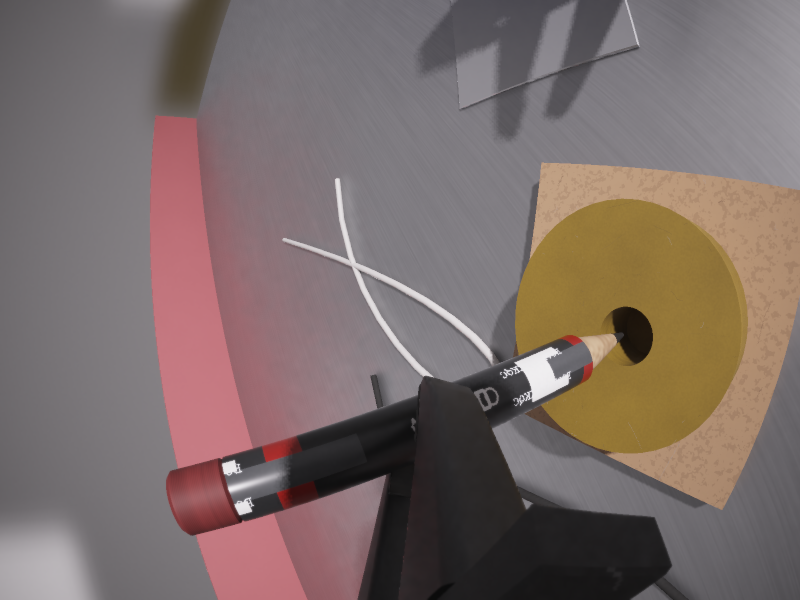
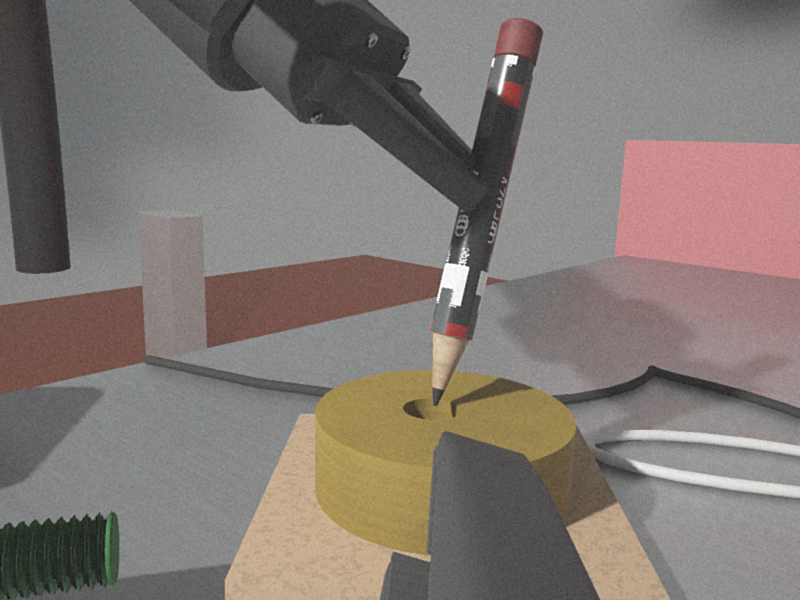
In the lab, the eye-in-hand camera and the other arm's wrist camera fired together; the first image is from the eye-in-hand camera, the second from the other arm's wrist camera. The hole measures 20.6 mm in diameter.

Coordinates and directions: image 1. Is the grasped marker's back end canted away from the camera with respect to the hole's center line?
yes

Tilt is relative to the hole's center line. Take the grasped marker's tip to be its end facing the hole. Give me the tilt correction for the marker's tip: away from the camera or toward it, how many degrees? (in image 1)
Away from the camera, 17°

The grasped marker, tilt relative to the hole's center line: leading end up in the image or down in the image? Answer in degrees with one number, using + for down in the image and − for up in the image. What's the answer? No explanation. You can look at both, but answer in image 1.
-6

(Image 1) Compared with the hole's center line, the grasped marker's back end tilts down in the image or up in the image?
down

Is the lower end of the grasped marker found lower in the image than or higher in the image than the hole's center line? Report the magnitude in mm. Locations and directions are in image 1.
higher, 1.0 mm

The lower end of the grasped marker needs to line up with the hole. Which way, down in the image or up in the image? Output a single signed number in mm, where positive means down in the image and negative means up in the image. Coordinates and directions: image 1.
1.0

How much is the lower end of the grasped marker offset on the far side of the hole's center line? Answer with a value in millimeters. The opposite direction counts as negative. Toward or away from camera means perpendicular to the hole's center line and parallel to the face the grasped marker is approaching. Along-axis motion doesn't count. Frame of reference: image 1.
0.6
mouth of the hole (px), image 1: [625, 336]
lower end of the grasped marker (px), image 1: [622, 334]
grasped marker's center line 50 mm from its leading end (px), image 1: [513, 387]
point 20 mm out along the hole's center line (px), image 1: [602, 344]
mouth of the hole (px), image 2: [431, 408]
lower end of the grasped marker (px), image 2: [434, 405]
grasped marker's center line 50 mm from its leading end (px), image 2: [466, 268]
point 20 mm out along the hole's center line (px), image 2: [434, 354]
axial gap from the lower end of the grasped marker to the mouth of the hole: 1.4 mm
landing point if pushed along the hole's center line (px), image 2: [434, 409]
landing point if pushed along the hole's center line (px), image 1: [623, 334]

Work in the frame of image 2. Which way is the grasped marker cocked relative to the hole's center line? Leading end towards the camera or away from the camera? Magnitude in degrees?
towards, 15 degrees

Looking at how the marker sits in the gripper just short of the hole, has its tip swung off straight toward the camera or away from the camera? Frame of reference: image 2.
Its tip has swung 15° toward the camera.
